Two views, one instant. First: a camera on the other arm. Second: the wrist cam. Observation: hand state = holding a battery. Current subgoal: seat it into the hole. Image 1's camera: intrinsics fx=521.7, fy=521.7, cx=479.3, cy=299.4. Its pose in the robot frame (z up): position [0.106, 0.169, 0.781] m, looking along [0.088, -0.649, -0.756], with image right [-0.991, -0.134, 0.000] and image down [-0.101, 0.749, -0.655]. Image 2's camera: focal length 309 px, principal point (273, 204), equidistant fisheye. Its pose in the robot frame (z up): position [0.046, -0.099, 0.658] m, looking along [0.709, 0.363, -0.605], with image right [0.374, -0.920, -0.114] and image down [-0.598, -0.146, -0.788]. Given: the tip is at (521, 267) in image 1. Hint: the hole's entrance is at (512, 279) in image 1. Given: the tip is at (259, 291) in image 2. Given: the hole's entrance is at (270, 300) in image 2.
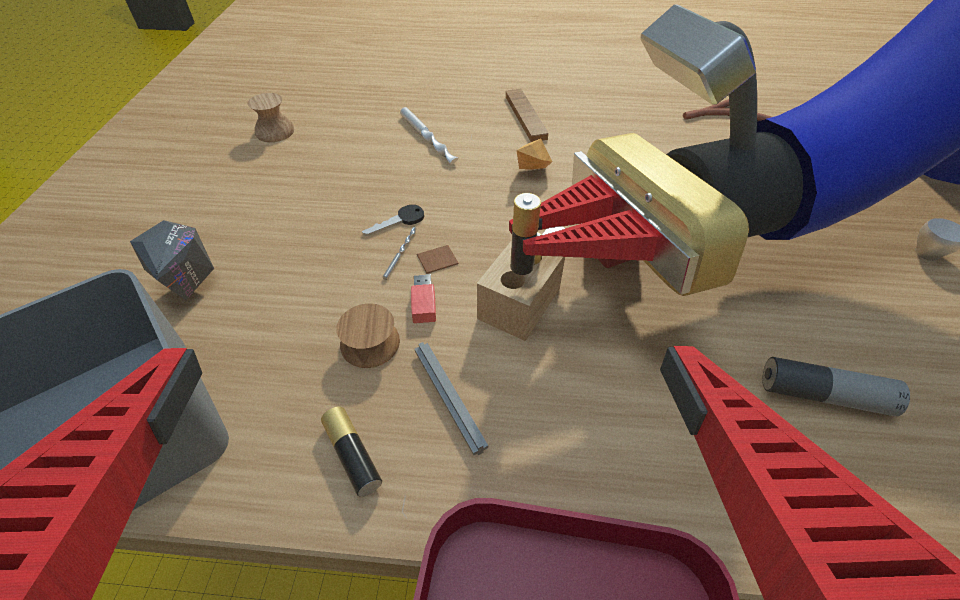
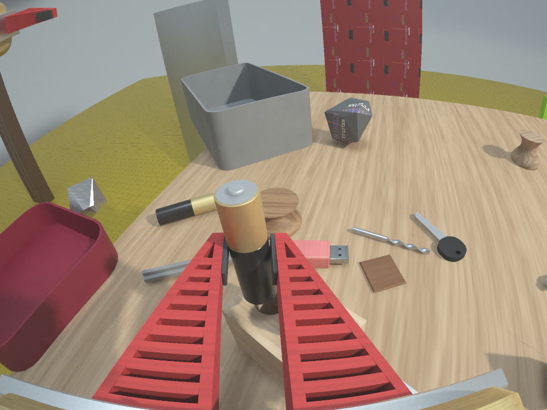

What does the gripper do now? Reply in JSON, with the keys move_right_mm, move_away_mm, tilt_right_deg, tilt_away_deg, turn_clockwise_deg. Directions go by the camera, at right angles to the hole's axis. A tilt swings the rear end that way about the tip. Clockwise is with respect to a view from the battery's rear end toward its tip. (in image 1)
{"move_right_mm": -4.9, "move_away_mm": 1.4, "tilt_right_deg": 0, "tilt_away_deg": 0, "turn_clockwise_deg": 0}
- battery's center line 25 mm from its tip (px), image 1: (524, 236)
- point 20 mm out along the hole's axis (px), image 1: (514, 256)
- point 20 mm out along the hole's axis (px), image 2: (265, 272)
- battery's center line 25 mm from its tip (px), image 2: (249, 249)
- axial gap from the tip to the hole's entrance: 13.3 mm
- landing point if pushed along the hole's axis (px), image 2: (264, 308)
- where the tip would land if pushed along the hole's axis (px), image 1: (520, 282)

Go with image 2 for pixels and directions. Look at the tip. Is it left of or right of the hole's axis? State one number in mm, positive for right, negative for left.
-3.7
